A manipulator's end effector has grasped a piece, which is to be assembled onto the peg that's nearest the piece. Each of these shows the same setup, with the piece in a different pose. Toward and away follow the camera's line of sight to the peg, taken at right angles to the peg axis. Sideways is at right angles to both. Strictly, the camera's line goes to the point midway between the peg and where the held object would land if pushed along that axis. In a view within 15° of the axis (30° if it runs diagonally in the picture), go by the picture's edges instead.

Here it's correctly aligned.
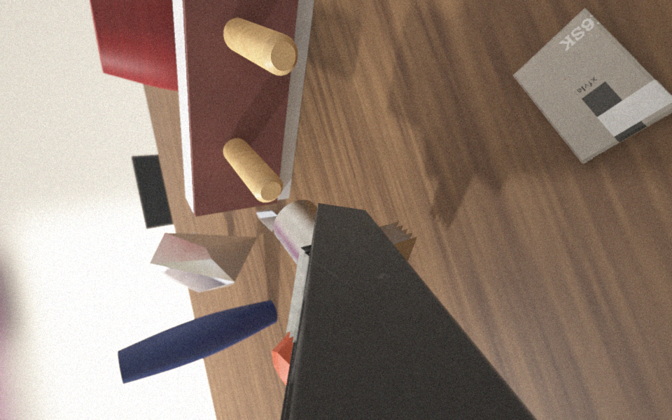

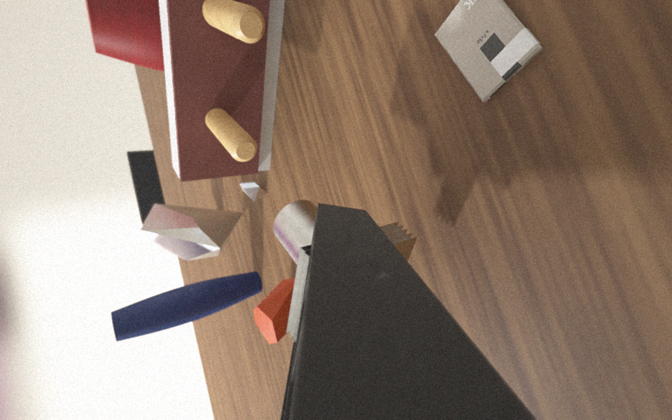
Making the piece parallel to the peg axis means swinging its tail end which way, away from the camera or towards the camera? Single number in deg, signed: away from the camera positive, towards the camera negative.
1
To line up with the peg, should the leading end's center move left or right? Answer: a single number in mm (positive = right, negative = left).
3.8
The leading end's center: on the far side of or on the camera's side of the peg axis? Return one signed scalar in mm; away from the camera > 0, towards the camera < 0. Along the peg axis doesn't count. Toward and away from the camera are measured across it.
3.9
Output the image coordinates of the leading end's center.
[296, 220]

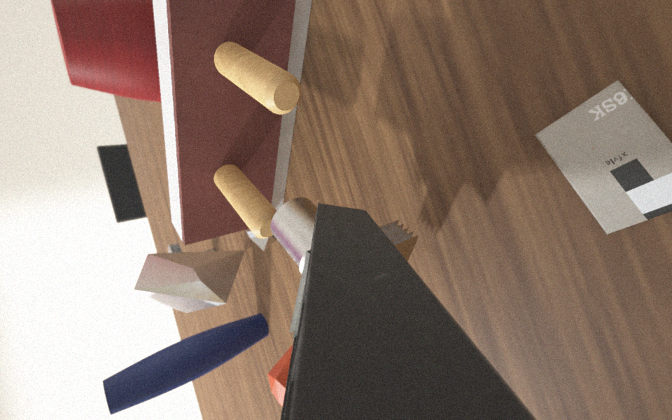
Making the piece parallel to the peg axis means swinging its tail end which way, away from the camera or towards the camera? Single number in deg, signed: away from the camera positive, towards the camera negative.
0
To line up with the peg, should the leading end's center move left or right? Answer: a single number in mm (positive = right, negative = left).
-9.0
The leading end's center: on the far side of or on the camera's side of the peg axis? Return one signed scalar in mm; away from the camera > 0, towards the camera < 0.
-7.3
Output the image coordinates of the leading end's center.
[292, 218]

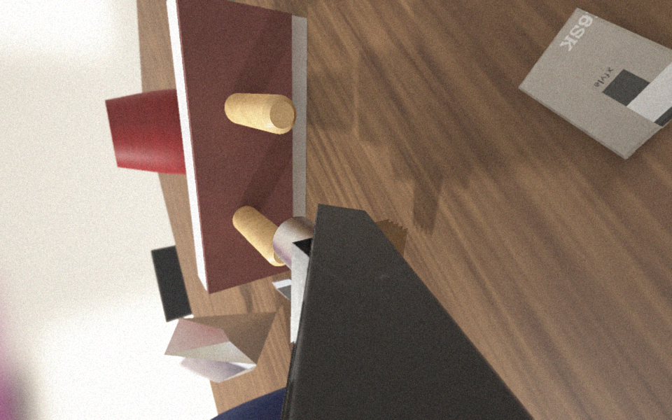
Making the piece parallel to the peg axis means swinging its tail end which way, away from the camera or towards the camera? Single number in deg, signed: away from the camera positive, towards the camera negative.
-1
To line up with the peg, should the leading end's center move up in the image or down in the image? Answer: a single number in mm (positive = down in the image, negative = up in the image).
7.0
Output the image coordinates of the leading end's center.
[294, 238]

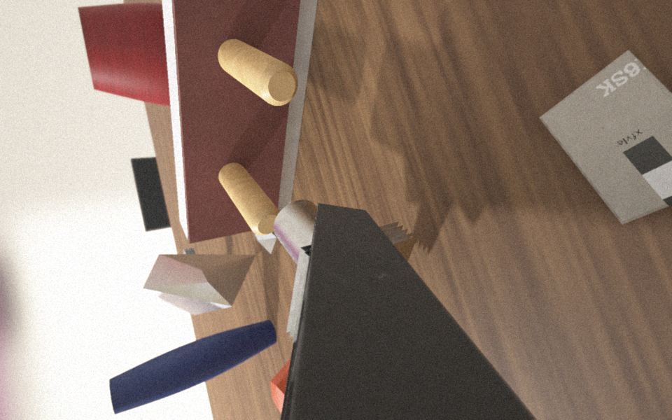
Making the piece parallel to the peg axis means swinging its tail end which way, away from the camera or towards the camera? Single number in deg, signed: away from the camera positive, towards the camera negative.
0
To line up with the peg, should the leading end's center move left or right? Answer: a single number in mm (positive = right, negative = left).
-9.1
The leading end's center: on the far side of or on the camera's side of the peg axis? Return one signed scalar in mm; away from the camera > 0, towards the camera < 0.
-1.9
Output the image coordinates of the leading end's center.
[296, 220]

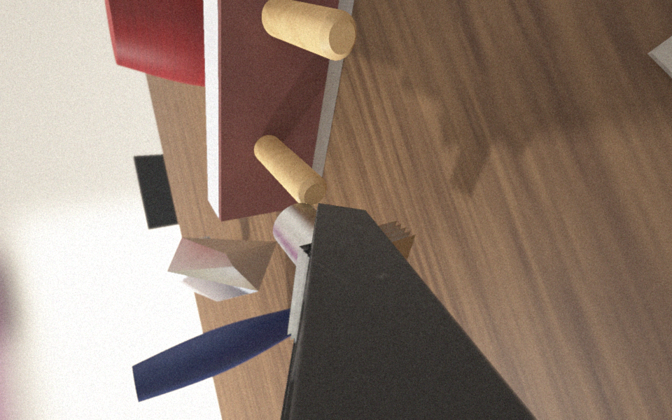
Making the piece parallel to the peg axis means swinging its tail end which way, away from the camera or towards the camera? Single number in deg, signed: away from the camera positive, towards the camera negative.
2
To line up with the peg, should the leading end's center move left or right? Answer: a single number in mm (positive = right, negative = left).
13.1
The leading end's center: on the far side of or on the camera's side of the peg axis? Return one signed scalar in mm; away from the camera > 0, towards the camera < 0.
4.1
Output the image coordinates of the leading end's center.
[295, 224]
